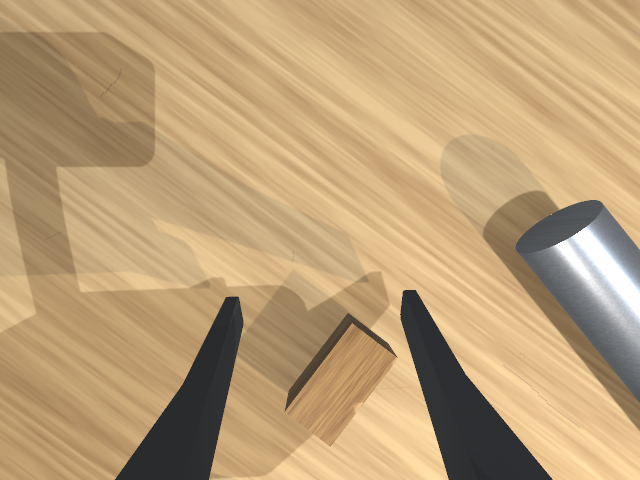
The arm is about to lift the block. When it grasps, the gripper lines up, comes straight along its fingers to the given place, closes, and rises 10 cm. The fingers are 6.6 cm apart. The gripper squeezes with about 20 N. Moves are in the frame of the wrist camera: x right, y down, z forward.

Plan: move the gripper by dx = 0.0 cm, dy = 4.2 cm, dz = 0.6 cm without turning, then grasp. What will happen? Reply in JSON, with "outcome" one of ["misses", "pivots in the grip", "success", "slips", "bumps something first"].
{"outcome": "success"}
